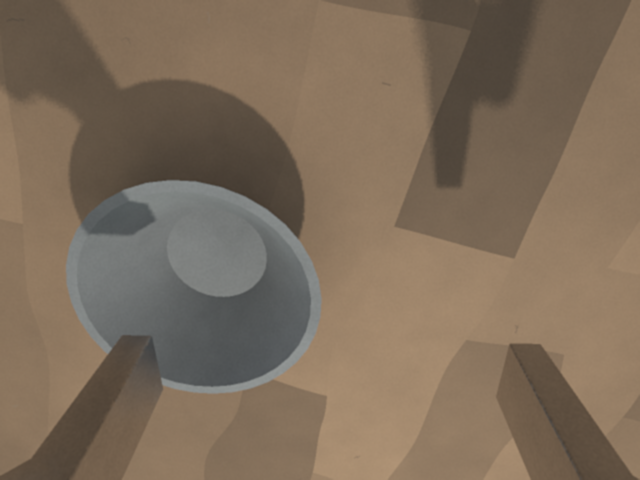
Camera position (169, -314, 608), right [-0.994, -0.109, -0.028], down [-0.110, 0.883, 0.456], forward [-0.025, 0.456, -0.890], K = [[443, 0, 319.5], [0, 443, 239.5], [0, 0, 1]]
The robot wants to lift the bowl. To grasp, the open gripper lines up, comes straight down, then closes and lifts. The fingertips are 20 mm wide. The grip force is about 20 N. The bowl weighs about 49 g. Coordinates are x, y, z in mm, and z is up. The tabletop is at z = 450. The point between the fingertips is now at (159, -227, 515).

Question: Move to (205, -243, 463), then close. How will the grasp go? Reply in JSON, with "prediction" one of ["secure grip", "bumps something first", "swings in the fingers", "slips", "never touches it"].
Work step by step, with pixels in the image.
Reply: Open fingertips: (78, 218) and (340, 222)
Their height above the table: 13 mm
Way in: clear.
The fingers overlap it by 22 mm from their tips.
Width at the pads: 81 mm
Once gripped, the pads press on it about 5° from head-on.
Weight: about 49 g
Center of mass: (209, 271), 21 mm horizontally from the middle of where it's gripped
The pads can hold that.
Answer: {"prediction": "secure grip"}
